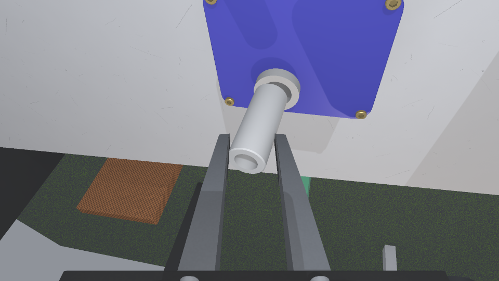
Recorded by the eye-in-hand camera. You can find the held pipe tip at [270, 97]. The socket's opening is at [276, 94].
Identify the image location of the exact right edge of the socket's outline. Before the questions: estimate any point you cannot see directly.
[291, 97]
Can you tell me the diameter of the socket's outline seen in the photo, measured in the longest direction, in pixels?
31 px
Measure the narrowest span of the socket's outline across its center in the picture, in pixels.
23 px
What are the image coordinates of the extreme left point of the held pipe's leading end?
[254, 92]
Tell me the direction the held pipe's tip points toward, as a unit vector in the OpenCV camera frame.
[0.29, -0.73, 0.62]
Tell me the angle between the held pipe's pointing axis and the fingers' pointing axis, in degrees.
20.1°
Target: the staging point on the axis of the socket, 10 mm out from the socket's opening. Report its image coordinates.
[273, 105]
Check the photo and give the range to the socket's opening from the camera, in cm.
18.5 cm
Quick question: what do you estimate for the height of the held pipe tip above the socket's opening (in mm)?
14.3 mm
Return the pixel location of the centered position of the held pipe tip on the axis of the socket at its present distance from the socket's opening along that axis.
[271, 110]
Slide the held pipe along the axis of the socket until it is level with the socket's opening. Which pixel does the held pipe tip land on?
[275, 80]
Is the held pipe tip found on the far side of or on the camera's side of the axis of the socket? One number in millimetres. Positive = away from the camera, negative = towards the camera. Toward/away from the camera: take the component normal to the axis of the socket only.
-10.1
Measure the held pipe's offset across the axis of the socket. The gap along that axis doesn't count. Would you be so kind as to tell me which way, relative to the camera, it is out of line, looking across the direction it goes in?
Toward the camera
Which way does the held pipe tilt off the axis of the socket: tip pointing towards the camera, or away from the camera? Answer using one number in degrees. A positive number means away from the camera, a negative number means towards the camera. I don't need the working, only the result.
1.2
